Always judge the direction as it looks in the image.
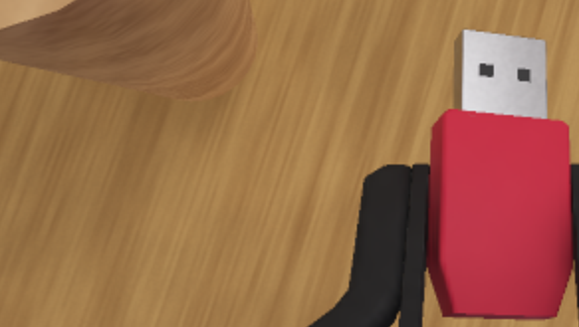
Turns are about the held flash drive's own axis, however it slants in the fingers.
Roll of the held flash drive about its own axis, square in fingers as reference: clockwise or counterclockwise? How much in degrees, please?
clockwise, 18°
